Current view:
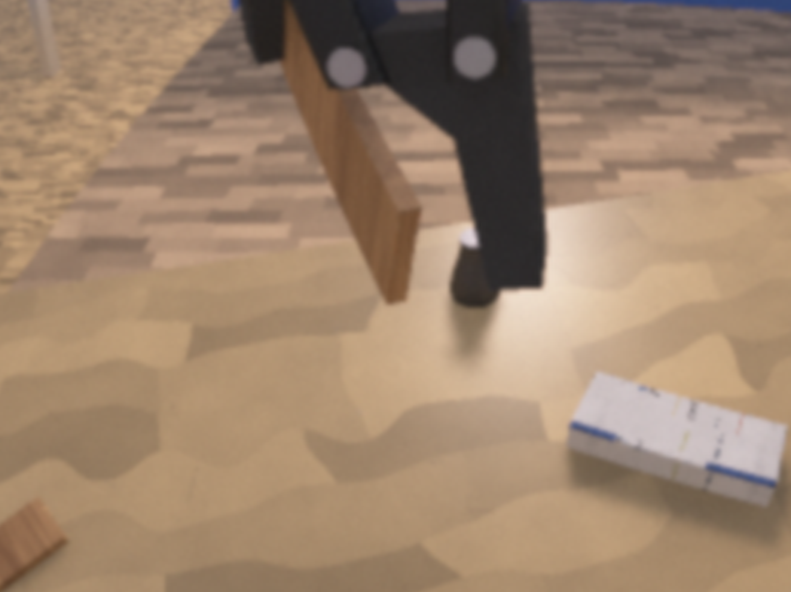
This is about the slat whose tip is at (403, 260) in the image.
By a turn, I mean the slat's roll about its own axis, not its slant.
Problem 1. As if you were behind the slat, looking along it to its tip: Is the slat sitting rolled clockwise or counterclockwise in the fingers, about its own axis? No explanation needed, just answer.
Counterclockwise
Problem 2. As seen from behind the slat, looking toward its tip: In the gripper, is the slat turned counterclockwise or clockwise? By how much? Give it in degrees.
5° counterclockwise
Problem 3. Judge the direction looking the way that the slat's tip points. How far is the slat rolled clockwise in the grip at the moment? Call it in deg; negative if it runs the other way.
-5
